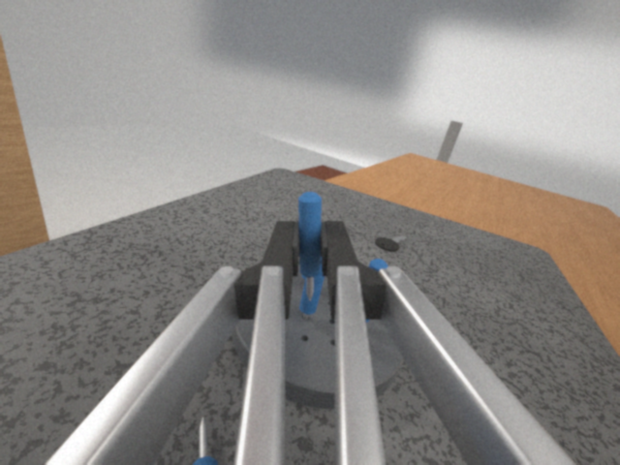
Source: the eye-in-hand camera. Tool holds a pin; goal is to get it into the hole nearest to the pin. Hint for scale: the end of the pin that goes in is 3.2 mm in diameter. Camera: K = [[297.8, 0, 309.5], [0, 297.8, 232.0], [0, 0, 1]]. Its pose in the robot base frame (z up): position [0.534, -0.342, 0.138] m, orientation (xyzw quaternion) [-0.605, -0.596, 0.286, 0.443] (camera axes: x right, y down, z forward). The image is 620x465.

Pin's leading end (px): [309, 300]
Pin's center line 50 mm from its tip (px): [309, 211]
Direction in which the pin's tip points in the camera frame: [0.00, 0.89, 0.45]
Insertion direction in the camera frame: [-0.18, 0.88, 0.44]
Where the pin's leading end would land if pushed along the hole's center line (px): [301, 335]

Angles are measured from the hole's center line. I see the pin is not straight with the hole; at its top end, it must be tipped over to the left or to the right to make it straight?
It must be tipped to the right.

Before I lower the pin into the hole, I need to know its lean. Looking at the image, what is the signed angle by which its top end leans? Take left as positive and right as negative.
10°

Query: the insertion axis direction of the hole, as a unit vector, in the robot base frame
[0.00, 0.00, -1.00]

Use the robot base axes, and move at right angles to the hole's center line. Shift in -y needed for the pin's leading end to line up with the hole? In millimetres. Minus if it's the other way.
-2

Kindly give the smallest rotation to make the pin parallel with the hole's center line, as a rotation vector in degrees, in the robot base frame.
[-10, 2, 0]
